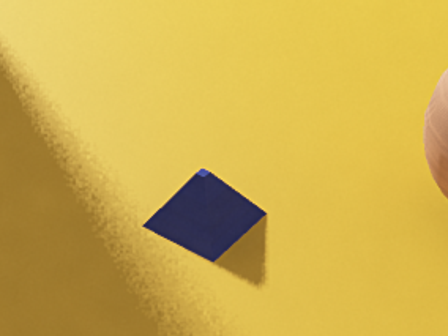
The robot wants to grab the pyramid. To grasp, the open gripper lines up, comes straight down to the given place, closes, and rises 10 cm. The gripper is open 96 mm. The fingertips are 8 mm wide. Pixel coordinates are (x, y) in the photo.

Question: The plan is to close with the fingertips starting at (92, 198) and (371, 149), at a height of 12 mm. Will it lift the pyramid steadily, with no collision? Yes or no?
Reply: No
